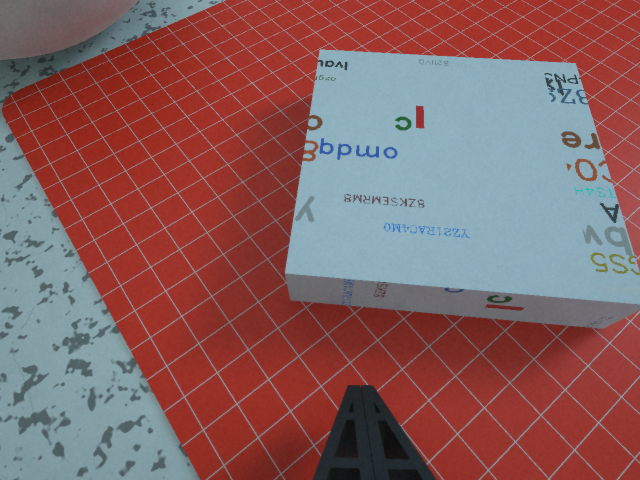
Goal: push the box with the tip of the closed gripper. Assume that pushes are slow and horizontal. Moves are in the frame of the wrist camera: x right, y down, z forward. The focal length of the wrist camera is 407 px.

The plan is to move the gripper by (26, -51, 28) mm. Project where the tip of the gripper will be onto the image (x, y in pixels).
(422, 230)

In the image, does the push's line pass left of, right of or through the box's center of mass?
Through it

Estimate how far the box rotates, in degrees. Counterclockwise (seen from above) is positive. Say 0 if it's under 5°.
0
